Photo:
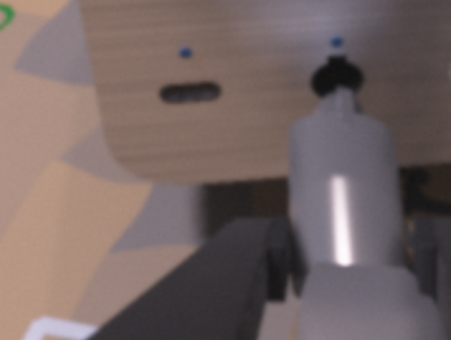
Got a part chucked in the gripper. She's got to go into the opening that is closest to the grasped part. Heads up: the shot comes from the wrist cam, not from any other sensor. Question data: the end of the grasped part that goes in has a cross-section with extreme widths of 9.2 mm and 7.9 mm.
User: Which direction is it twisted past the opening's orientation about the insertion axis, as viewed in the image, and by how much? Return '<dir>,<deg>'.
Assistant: clockwise,12

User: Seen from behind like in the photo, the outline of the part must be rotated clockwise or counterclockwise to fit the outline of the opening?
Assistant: counterclockwise

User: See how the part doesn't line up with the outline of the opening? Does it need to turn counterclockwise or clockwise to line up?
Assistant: counterclockwise

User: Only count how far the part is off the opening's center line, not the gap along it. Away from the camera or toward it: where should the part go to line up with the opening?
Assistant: Toward it

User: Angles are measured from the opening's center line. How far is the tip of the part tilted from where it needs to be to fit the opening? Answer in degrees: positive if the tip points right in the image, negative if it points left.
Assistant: +3°

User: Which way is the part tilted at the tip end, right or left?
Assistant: Right
